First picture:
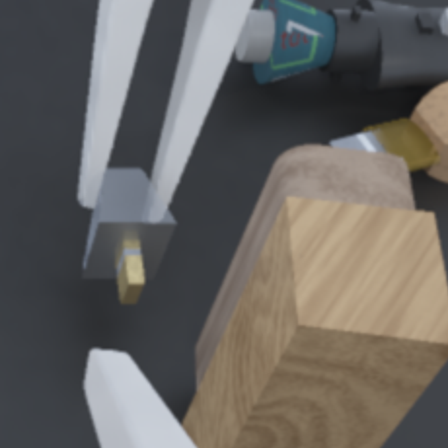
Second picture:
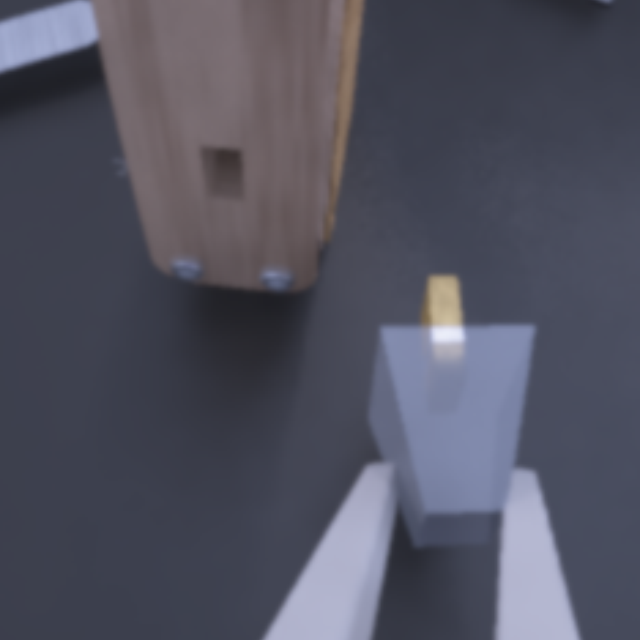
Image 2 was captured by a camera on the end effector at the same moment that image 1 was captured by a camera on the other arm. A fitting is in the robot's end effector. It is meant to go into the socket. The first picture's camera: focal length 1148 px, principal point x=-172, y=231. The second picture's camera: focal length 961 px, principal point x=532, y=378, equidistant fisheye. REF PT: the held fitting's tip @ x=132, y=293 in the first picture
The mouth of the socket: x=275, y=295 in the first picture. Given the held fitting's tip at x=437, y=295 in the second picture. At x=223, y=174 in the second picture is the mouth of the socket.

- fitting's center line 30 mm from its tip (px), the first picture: x=119, y=190
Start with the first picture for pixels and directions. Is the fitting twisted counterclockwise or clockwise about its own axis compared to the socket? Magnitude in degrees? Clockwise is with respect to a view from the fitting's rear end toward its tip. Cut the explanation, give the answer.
0°
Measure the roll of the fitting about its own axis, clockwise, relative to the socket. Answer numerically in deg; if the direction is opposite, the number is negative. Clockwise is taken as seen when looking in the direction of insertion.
0
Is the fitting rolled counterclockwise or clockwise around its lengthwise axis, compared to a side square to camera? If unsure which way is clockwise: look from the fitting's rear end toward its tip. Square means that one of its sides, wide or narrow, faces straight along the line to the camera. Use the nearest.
counterclockwise
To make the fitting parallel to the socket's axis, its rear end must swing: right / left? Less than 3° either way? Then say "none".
right
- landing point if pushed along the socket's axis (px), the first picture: x=132, y=313
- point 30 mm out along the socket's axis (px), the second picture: x=176, y=407
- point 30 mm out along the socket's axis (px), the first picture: x=267, y=192
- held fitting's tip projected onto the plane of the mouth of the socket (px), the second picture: x=441, y=257
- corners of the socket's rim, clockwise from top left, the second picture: x=199, y=145, x=241, y=149, x=245, y=201, x=206, y=197
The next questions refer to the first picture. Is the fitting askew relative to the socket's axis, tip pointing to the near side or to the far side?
far side
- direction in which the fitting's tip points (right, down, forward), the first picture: [-0.03, 0.83, -0.55]
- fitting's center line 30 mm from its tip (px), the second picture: x=457, y=514
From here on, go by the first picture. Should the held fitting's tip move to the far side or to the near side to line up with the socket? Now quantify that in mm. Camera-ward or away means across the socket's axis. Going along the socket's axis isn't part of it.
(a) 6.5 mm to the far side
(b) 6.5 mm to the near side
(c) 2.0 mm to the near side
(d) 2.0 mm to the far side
b
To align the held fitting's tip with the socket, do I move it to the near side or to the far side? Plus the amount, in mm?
near side, 6.5 mm
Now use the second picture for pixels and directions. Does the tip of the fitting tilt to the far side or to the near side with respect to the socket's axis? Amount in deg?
far side, 5°
